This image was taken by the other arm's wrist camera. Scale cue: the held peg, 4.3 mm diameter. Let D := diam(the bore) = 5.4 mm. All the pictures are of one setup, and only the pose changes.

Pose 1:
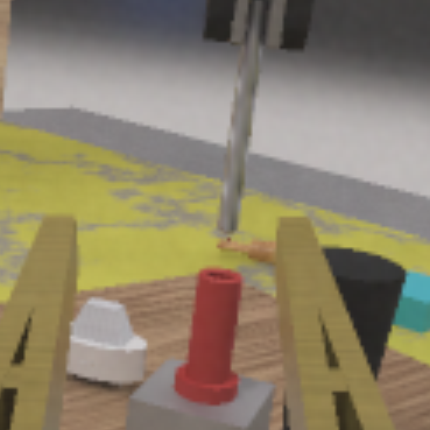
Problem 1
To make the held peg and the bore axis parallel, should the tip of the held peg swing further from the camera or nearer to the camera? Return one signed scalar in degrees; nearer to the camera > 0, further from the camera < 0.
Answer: 0
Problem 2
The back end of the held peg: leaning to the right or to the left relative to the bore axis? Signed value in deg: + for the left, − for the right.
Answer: 0
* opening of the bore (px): [221, 274]
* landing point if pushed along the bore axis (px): [221, 274]
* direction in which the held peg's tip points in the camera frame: [-0.12, 0.97, 0.23]

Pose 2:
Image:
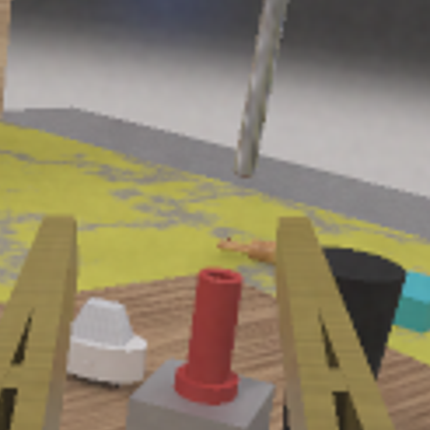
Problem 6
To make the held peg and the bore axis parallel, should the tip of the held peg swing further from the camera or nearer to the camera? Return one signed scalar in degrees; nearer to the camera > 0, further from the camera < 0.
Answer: +1
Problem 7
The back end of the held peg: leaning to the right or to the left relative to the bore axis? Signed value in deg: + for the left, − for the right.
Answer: -3
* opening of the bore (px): [221, 274]
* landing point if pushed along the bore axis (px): [228, 282]
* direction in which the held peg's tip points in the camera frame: [-0.17, 0.95, 0.25]

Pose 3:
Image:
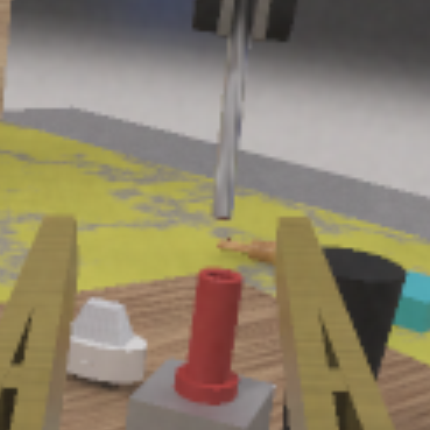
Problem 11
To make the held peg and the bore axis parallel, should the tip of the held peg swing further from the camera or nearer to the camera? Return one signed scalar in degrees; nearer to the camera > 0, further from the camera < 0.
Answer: -12
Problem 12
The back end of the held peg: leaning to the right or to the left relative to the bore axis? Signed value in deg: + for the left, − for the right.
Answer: +2
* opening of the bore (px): [221, 274]
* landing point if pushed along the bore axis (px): [214, 273]
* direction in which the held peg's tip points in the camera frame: [-0.10, 1.00, 0.02]

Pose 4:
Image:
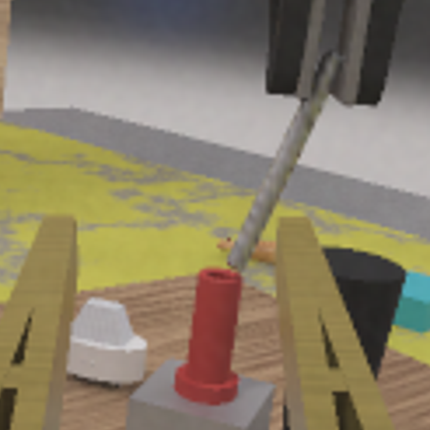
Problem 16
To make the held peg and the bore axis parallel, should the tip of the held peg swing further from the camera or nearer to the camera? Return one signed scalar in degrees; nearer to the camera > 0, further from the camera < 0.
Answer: +3
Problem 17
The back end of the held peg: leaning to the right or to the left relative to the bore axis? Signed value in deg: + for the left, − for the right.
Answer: -17
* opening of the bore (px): [221, 274]
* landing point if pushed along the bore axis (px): [232, 279]
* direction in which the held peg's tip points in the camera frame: [-0.39, 0.87, 0.29]

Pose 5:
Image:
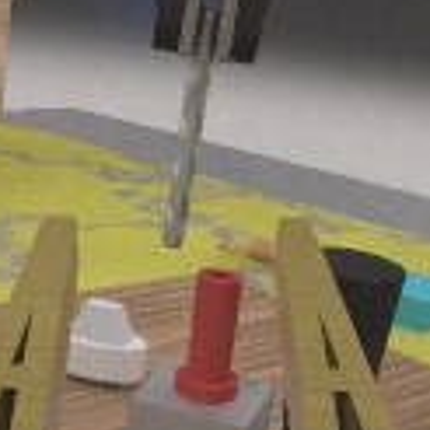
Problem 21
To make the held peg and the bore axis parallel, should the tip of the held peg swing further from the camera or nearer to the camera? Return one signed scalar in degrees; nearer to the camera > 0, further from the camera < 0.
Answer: 0
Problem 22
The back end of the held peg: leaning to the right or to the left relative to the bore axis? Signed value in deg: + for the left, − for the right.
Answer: -2
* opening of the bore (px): [221, 274]
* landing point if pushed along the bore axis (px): [168, 276]
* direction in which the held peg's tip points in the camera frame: [-0.16, 0.96, 0.22]

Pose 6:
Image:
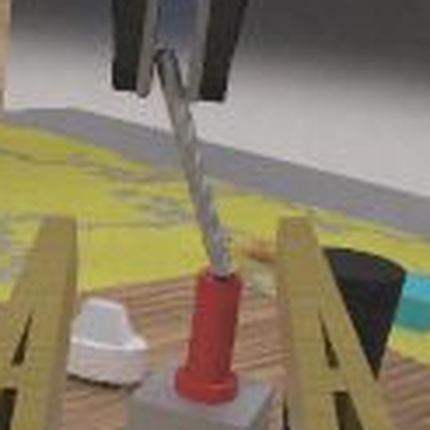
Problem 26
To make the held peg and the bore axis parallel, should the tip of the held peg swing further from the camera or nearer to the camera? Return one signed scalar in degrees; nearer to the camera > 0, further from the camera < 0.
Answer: +3
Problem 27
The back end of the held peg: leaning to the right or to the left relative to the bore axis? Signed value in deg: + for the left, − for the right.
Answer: +22
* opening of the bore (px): [221, 274]
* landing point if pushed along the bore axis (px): [223, 279]
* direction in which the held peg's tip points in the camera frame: [0.26, 0.94, 0.23]

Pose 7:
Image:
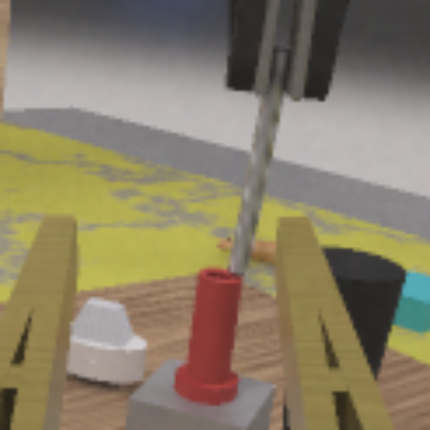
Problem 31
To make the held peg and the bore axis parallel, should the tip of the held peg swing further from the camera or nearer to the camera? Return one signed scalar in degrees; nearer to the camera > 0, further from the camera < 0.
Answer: 0
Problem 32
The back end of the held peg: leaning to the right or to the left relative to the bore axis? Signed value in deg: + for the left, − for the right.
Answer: -3
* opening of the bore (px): [221, 274]
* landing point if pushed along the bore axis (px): [236, 275]
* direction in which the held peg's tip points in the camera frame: [-0.18, 0.96, 0.22]

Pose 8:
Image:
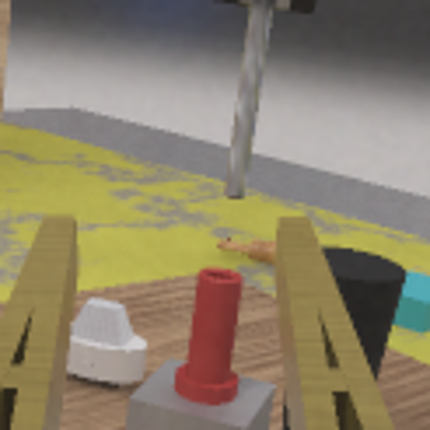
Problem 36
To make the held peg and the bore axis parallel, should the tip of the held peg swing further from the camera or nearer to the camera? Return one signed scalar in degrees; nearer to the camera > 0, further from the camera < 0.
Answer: -3
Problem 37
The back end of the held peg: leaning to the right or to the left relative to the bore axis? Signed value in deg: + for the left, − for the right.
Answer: 0
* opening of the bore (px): [221, 274]
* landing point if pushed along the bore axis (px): [223, 276]
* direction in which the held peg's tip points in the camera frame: [-0.13, 0.97, 0.18]
